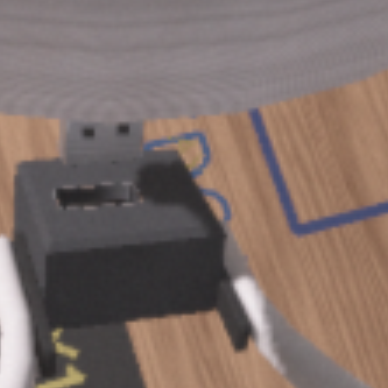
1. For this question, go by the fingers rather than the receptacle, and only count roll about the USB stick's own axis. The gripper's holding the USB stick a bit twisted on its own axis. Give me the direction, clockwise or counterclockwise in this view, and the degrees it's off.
Counterclockwise, 15°

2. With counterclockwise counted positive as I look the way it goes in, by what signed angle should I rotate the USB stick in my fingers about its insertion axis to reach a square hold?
-15°

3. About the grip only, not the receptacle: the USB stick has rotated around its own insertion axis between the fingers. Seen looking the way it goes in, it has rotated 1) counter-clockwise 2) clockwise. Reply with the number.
1
